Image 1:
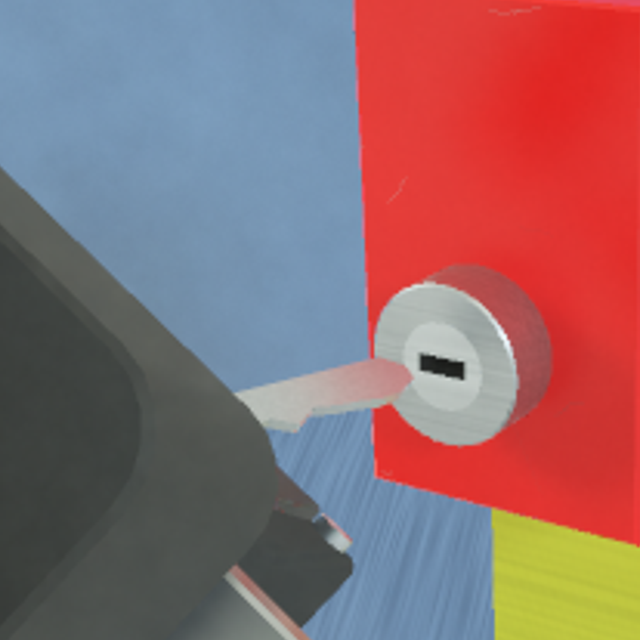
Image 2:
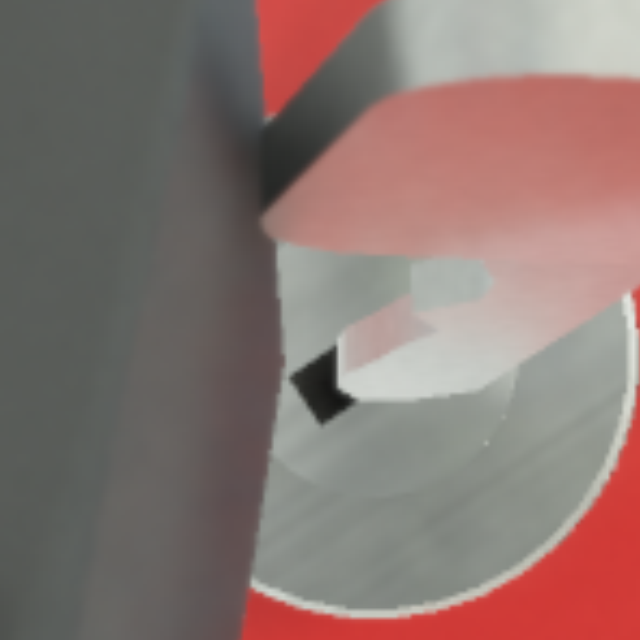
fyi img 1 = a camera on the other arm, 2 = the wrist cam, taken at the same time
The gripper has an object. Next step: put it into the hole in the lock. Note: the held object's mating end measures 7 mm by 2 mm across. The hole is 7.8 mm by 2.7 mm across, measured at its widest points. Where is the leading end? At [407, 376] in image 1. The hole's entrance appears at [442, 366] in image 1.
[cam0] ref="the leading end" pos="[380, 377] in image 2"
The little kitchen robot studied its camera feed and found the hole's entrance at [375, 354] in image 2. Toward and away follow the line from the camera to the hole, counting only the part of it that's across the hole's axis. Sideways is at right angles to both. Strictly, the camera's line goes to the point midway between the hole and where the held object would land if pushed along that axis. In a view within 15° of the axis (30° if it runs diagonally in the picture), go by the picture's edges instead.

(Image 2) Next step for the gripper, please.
Swing the object's back end 17° to the left and 8° toward the bottom of the picture, pivoting on its leading end. Twist it 34° anticlockwise, as seen from its back end. Shift the object 0.8 mm to the left and 1.2 mm toward the top of the picture. Then guide it straight in.
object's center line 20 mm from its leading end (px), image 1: [284, 408]
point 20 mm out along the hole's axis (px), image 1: [358, 415]
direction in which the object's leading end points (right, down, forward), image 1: [0.84, -0.23, 0.49]
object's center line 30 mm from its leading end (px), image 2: [572, 239]
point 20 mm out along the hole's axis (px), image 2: [339, 341]
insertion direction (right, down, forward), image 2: [-0.01, 0.08, 1.00]
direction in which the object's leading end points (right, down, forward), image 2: [-0.31, 0.22, 0.92]
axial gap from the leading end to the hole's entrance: 8.3 mm
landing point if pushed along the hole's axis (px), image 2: [393, 380]
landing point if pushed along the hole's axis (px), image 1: [442, 356]

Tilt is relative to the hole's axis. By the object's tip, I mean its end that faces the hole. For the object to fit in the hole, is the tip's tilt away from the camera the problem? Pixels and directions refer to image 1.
No

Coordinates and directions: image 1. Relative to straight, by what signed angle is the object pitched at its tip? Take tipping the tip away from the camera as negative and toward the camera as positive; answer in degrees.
+14°

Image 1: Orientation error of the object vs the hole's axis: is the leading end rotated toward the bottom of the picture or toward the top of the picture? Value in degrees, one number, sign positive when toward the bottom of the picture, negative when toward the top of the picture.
13

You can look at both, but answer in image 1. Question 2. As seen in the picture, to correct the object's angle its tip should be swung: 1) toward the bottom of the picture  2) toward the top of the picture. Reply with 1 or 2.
2
